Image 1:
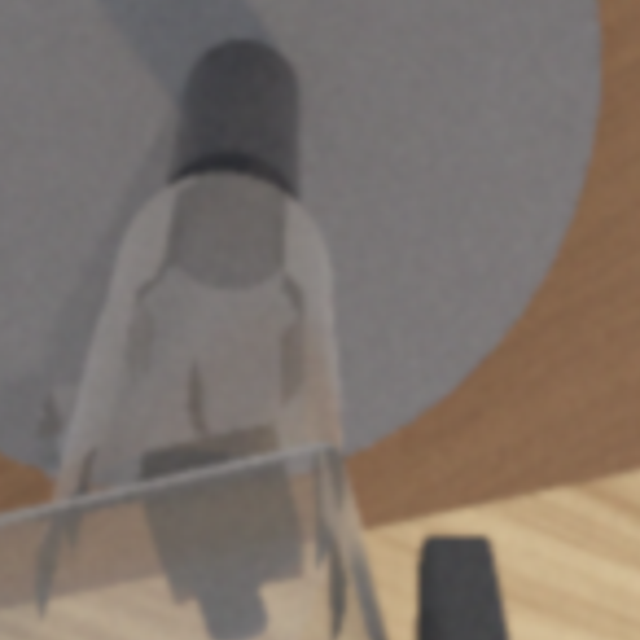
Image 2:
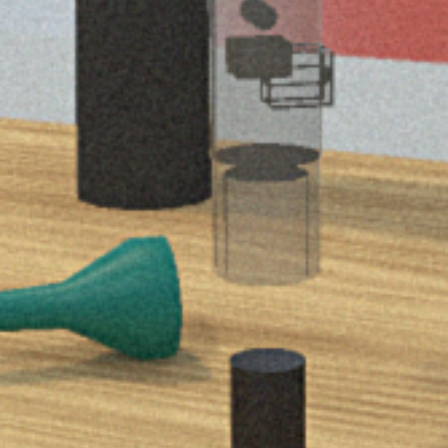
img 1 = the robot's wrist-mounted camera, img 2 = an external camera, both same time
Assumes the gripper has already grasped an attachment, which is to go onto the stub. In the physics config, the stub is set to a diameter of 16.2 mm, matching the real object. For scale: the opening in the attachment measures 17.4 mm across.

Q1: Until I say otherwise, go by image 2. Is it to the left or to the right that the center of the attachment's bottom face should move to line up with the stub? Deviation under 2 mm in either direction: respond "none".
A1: none
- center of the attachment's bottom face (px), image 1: [224, 278]
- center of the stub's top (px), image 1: [229, 222]
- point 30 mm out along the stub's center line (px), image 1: [220, 315]
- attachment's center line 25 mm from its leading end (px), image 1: [214, 367]
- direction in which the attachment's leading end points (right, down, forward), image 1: [0.02, -0.52, 0.85]
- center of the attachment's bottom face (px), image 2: [266, 271]
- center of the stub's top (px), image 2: [267, 359]
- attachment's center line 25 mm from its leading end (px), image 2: [265, 154]
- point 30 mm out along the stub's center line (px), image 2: [266, 220]
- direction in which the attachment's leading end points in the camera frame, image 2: [0.01, 0.99, 0.15]
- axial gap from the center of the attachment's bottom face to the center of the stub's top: 1.9 cm
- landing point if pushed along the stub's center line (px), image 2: [267, 359]
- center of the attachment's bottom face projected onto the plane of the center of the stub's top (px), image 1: [229, 222]
